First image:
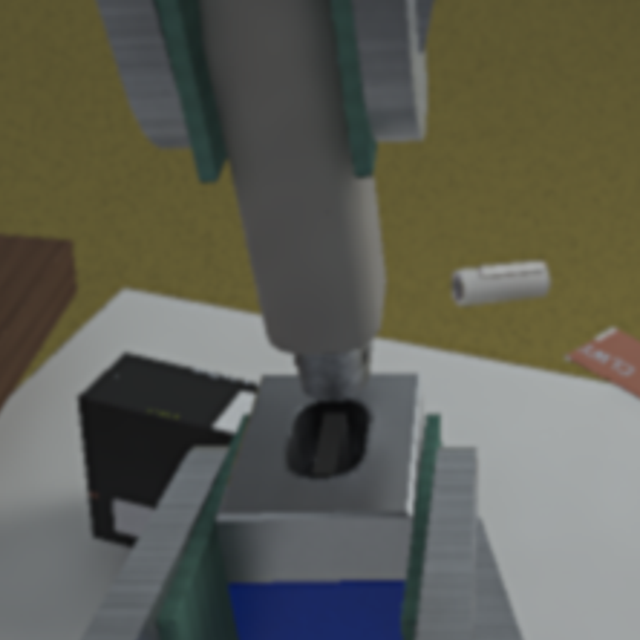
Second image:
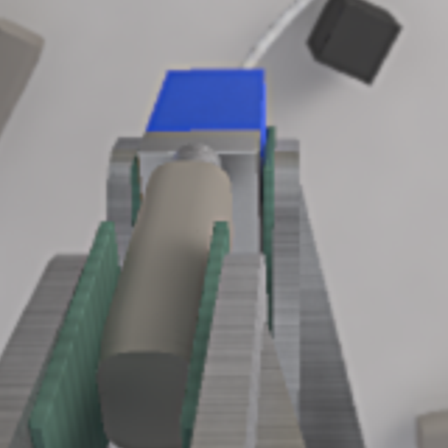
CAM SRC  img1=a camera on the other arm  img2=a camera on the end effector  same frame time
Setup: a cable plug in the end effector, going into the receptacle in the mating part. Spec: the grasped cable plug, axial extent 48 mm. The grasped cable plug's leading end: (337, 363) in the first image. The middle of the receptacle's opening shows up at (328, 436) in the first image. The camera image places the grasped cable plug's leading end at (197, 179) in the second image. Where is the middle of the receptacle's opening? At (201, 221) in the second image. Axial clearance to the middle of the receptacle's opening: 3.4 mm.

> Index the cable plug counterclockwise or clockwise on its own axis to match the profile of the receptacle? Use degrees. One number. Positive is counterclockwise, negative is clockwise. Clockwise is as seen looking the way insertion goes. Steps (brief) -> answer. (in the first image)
Across its tip, its midline runs from (303, 365) to (371, 362)
Matched to the receptacle, that would run from (303, 365) to (371, 362)
So it's rolled about 0°
So: 0
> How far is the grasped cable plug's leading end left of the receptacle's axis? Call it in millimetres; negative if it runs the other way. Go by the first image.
-1.8
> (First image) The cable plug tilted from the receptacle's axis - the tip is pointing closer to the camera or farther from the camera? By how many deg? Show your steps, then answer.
If it were straight, the cable plug would be seen about 56° from end-on
It's seen about 50° from end-on
Its back end leans 56 - 50 = 6° closer to the camera, so its tip points farther from the camera
So: Farther, 6 degrees
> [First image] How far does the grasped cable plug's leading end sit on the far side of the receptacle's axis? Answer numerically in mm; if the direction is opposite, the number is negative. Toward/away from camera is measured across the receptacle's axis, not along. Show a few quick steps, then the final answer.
The first image: tip at (337, 363), receptacle at (328, 436)
The second image: tip at (197, 179), receptacle at (201, 221)
Let g be the gap along the axis, d the offset away from the first image's camera, and s the offset to the right in the first image
s ≈ 1.8 mm
In the first image it looks 8.2 mm out along the axis: 0.79 g + 0.62 d - 0.01 s = 8.2
In the second image it looks -6.3 mm out along the axis: 0.48 g - 0.81 d - 0.34 s = -6.3
Solving: g = 3.3 mm, d = 9.0 mm
So: 9.0
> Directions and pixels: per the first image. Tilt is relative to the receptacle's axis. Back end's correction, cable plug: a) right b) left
a
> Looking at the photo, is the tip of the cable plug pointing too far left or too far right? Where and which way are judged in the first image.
It's pointing too far right.
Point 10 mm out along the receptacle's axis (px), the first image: (320, 361)
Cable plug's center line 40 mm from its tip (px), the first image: (284, 33)
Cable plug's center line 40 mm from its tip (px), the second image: (160, 355)
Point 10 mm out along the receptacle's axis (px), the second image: (195, 252)
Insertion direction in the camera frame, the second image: [-0.03, -0.36, 0.93]
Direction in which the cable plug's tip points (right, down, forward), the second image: [0.00, -0.46, 0.89]
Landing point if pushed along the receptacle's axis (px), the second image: (199, 170)
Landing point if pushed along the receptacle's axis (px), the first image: (340, 387)
